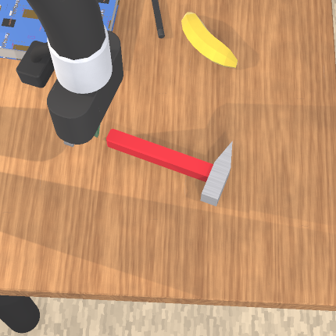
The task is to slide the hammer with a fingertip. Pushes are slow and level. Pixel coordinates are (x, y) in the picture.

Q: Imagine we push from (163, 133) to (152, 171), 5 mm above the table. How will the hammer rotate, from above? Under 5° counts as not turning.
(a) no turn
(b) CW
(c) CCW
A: c
